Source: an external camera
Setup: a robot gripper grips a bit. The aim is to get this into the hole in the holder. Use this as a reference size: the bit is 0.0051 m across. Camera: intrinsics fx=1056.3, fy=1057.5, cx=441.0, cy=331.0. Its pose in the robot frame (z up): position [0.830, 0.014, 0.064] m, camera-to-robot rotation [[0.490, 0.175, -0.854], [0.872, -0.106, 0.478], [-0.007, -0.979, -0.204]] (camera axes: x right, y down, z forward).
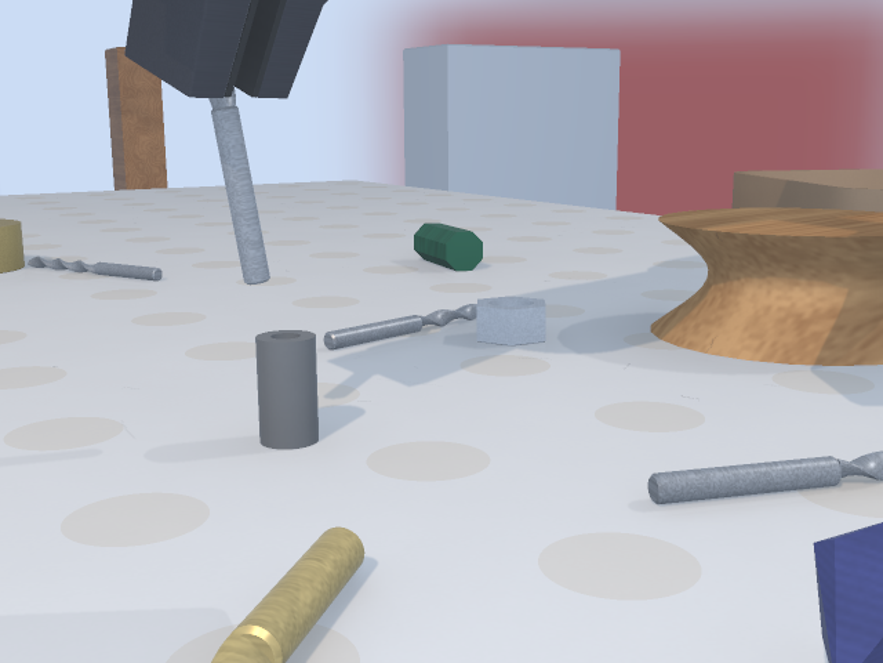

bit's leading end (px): (257, 282)
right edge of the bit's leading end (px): (268, 280)
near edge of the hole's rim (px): (285, 339)
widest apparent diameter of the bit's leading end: 21 px
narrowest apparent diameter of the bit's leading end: 4 px
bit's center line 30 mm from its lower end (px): (228, 127)
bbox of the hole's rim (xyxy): [270, 332, 300, 339]
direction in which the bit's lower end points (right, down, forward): [0.14, 0.96, 0.25]
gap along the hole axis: 10.0 mm
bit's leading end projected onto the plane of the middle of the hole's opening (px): (259, 332)
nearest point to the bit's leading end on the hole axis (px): (283, 285)
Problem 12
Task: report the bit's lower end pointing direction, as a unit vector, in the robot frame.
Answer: [0.03, 0.14, -0.99]
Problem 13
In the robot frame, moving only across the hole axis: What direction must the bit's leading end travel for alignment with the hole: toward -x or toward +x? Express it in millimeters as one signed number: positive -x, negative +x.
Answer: -6.0
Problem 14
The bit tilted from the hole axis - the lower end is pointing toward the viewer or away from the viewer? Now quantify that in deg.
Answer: away, 1°
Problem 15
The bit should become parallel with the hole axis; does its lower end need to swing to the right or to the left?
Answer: left
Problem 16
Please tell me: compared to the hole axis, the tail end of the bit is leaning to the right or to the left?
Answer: left
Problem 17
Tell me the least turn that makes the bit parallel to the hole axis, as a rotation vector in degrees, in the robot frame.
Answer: [-8, 2, 0]
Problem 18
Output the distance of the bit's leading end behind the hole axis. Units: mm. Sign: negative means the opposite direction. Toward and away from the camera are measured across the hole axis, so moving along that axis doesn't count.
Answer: 4.6
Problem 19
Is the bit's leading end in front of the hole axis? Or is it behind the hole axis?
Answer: behind
